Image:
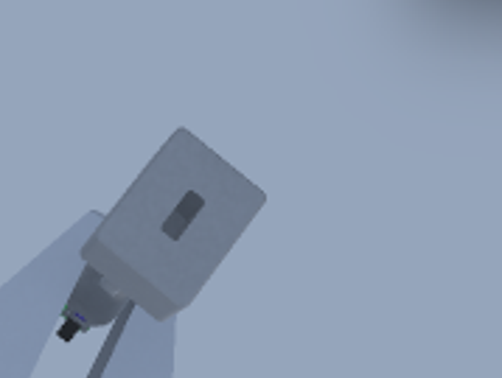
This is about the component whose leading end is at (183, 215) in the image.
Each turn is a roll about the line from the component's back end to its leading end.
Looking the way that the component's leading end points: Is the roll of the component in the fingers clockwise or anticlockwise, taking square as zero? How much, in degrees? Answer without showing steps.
11 deg anticlockwise
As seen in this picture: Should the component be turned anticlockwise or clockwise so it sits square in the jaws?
Anticlockwise
